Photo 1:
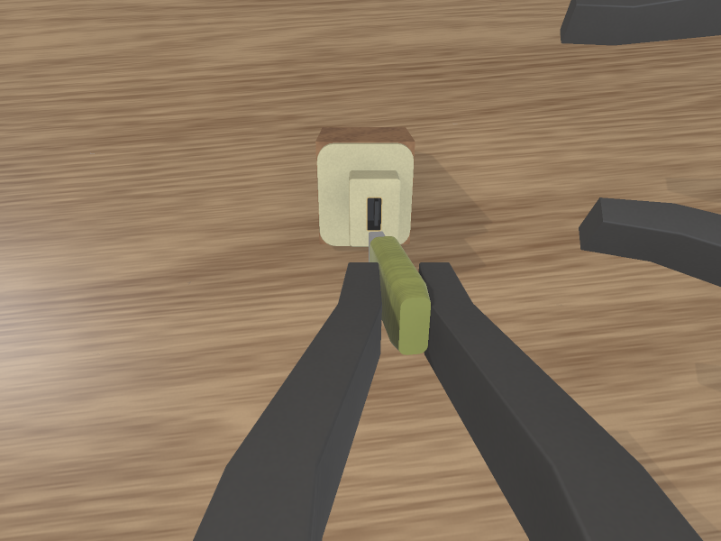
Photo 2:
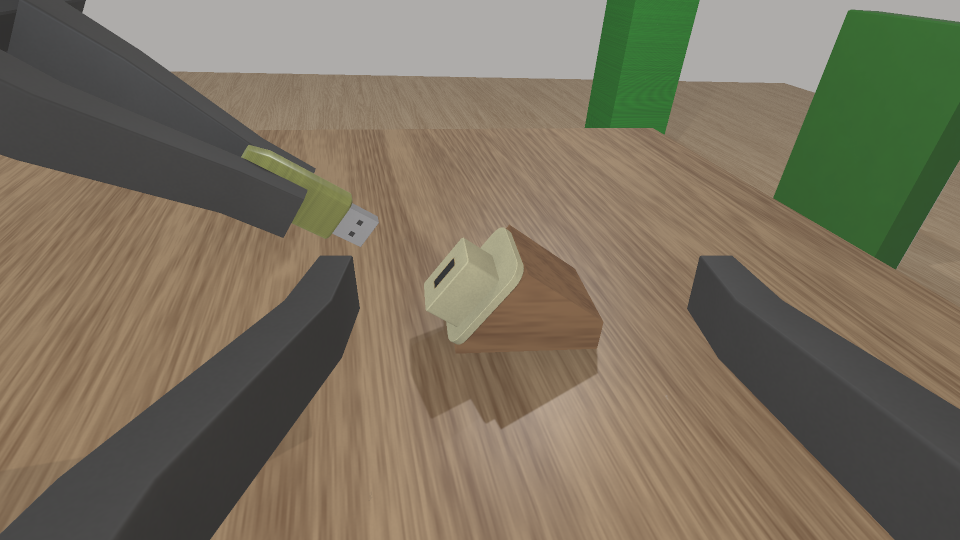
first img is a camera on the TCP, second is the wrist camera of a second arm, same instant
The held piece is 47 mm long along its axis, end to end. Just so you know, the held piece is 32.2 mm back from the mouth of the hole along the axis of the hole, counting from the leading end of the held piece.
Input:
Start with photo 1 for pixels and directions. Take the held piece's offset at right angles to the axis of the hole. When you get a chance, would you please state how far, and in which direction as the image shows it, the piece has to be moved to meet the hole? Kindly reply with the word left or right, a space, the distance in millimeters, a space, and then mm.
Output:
right 0.8 mm

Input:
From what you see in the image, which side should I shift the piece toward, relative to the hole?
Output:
The right

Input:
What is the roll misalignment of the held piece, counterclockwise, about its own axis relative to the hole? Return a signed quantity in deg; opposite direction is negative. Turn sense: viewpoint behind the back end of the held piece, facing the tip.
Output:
0

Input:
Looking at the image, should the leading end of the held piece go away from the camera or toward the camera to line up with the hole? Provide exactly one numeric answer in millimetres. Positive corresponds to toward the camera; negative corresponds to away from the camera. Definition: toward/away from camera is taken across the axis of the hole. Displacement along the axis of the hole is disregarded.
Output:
1.0

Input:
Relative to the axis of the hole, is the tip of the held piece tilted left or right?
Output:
left
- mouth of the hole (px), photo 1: (374, 214)
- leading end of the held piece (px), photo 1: (375, 249)
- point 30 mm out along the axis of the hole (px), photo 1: (377, 243)
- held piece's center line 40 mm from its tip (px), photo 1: (406, 311)
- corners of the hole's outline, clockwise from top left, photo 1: (367, 197), (381, 197), (380, 230), (367, 230)
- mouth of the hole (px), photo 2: (444, 273)
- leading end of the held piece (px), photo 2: (369, 231)
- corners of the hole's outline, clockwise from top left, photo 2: (453, 257), (454, 264), (434, 288), (434, 281)
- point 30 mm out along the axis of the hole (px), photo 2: (376, 233)
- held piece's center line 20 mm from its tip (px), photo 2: (317, 206)
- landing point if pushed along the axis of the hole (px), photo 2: (442, 274)
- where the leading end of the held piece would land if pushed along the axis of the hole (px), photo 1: (372, 217)
